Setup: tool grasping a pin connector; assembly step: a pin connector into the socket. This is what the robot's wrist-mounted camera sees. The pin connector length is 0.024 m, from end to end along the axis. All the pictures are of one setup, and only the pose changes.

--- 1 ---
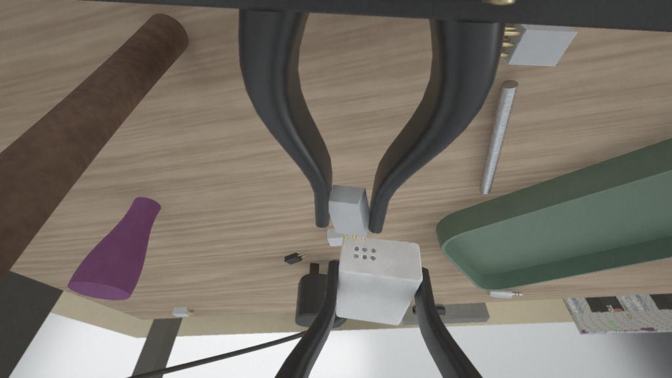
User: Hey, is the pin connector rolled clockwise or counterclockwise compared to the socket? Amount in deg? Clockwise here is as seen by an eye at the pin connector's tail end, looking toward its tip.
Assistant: clockwise, 12°
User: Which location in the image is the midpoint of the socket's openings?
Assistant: (364, 253)
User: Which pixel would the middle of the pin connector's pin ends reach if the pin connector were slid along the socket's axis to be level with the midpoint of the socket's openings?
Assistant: (354, 252)
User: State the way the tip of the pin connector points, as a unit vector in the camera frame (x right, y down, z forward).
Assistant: [0.21, 0.71, 0.68]
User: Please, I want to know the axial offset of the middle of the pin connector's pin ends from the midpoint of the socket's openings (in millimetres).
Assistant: 11.5 mm

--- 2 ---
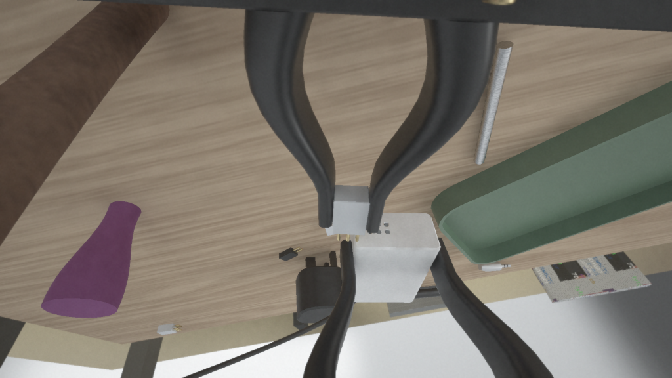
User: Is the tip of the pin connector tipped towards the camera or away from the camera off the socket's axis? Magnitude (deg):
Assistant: 0°
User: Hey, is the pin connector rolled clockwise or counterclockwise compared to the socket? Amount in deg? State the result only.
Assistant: clockwise, 2°
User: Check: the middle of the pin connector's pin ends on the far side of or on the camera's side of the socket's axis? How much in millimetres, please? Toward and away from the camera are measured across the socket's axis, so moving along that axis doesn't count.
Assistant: camera's side, 6.5 mm
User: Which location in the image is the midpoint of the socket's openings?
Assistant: (378, 227)
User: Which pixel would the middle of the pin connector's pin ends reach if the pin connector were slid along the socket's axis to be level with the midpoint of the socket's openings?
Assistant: (347, 236)
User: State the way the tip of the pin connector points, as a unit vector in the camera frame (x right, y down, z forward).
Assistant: [-0.02, 0.71, 0.70]
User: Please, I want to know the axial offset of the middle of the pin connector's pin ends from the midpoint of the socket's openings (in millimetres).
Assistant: 0.2 mm

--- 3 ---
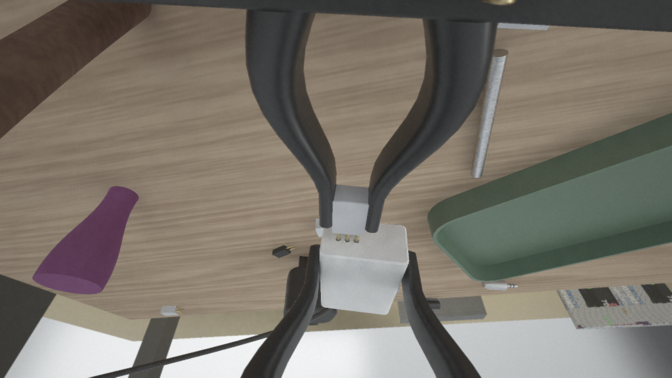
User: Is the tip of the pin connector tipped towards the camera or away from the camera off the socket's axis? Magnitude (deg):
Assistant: 0°
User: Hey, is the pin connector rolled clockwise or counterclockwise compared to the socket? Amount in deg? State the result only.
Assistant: 0°
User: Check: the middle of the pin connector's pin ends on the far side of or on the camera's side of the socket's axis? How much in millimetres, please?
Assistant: 0.0 mm
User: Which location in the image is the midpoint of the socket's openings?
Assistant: (347, 235)
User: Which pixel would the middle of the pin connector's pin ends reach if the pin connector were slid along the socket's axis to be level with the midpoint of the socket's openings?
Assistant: (347, 235)
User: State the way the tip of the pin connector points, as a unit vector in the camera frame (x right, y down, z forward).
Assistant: [-0.02, 0.71, 0.71]
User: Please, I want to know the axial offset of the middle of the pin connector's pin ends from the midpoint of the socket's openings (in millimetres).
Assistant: 0.1 mm

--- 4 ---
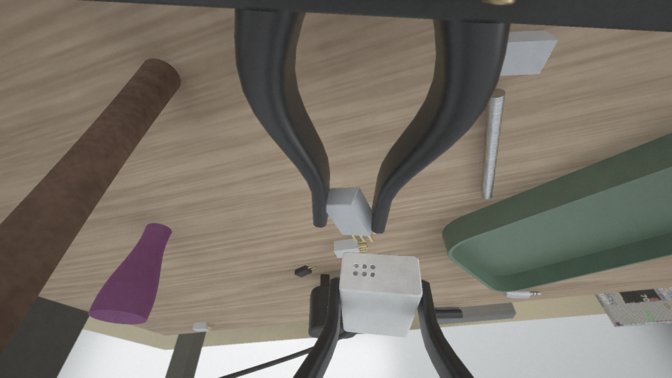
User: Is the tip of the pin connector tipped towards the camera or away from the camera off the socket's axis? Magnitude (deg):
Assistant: 0°
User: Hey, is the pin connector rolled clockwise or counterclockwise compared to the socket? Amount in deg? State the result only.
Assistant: clockwise, 15°
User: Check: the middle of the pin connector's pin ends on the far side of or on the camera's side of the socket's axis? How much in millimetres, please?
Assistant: far side, 3.9 mm
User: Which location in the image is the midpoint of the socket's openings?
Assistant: (364, 269)
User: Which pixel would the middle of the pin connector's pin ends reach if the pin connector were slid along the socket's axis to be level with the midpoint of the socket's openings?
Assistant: (364, 261)
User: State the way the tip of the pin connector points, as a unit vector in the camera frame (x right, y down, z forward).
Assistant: [0.42, 0.68, 0.61]
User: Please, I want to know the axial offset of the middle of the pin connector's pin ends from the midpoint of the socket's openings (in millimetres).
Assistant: 18.7 mm

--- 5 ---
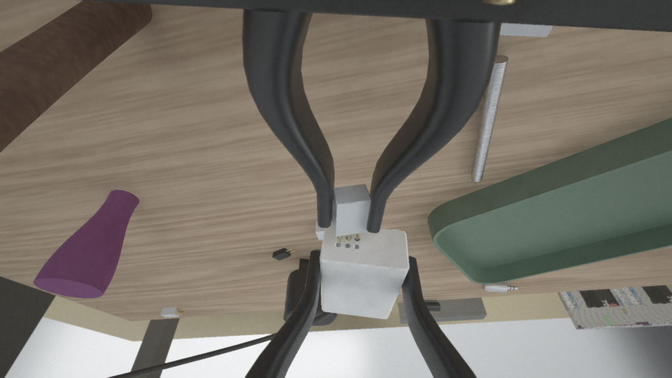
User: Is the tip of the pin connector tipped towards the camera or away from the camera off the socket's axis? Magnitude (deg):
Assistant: 0°
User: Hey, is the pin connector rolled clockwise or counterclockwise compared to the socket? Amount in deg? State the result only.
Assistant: counterclockwise, 18°
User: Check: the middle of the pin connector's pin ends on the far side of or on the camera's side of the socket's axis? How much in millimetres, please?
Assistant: far side, 1.4 mm
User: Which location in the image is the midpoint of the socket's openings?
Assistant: (348, 241)
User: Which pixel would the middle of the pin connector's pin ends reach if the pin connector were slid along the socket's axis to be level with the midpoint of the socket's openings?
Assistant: (347, 238)
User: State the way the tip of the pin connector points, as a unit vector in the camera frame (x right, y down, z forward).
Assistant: [-0.02, 0.71, 0.71]
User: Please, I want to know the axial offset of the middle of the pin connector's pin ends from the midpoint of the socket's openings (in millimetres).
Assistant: 1.9 mm

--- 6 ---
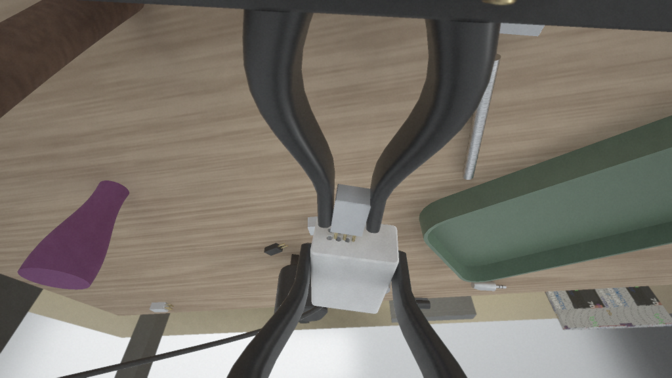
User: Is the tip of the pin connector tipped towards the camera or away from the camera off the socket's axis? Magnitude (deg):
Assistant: 0°
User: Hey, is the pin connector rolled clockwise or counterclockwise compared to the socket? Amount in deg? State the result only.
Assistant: 0°
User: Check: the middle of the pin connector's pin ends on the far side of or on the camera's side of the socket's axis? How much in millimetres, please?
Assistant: camera's side, 0.2 mm
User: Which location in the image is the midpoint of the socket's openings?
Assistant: (338, 235)
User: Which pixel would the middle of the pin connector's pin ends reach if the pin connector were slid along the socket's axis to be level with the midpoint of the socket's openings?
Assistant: (344, 236)
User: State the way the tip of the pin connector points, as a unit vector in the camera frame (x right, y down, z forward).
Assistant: [-0.10, 0.69, 0.71]
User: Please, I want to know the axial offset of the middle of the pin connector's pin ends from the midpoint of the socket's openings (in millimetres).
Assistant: 0.6 mm
